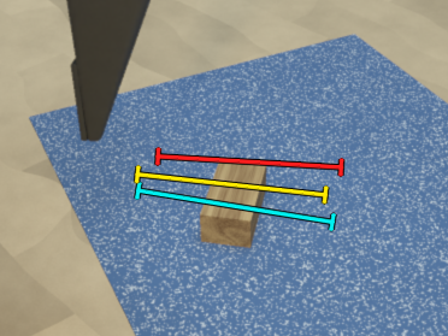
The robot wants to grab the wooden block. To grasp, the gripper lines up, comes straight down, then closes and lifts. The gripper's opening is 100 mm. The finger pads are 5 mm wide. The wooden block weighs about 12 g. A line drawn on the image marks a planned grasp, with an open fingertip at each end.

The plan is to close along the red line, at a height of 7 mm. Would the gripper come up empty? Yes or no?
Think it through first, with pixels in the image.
Open fingertips: [158, 156] and [341, 167]
Way in: clear.
Between the pads: nothing. They close 9 mm to the side of it.
Answer: Yes
